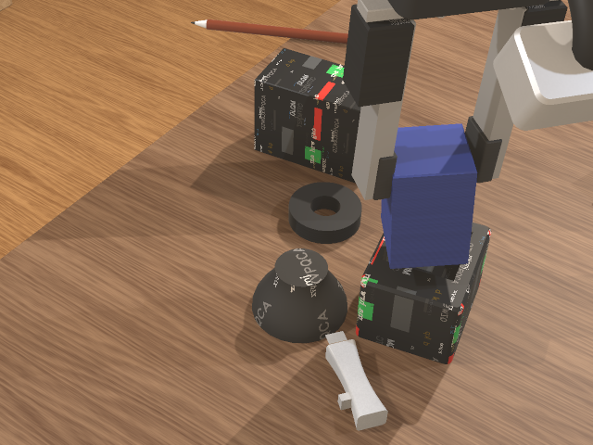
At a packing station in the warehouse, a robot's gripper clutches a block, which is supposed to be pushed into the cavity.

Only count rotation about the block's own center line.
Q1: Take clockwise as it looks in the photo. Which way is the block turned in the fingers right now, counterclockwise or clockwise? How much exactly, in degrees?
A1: 15° clockwise

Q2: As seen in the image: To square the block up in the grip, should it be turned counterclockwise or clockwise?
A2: counterclockwise

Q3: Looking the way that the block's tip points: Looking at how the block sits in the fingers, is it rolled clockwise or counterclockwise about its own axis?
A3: clockwise

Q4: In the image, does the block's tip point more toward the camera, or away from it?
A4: away

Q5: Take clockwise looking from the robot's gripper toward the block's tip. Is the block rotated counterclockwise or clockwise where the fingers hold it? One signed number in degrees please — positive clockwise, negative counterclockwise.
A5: 15
